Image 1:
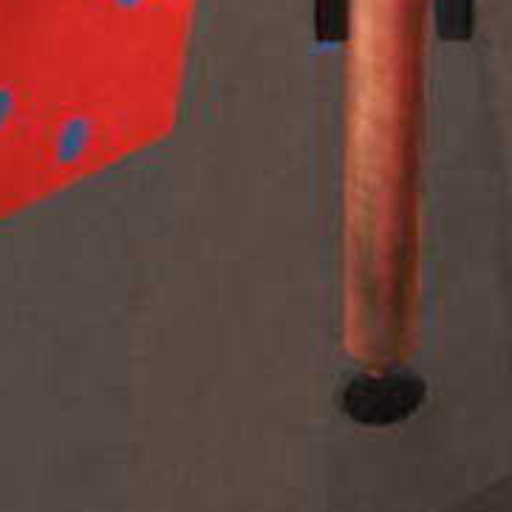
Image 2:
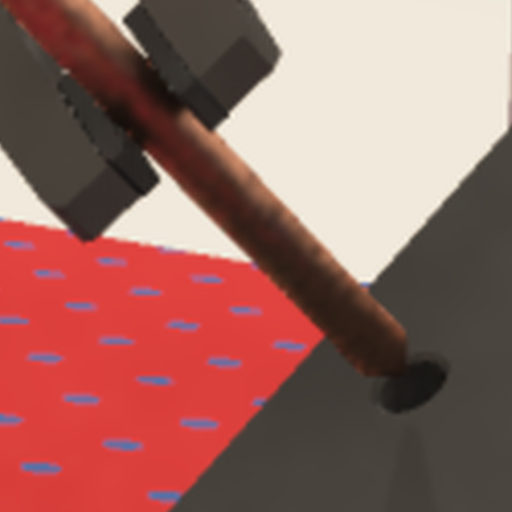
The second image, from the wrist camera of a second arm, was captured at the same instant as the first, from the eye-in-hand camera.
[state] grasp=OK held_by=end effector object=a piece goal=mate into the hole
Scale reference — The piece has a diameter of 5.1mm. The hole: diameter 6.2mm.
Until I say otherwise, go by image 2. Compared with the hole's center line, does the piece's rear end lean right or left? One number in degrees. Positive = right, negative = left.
-13
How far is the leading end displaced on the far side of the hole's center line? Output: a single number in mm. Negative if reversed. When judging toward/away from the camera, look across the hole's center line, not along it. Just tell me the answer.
-0.1
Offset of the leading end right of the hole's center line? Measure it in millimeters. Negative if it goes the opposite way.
-0.2
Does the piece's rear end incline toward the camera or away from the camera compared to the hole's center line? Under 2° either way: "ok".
ok
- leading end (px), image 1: (380, 371)
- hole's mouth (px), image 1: (382, 388)
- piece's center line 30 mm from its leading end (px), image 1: (386, 22)
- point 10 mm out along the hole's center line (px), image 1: (350, 286)
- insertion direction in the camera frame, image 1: [0.29, 0.78, 0.55]
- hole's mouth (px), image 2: (409, 382)
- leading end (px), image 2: (401, 371)
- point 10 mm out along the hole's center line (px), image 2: (367, 297)
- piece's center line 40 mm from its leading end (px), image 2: (119, 78)
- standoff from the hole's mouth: 1.6 mm
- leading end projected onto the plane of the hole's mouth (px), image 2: (407, 384)
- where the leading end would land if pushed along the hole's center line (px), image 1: (385, 386)
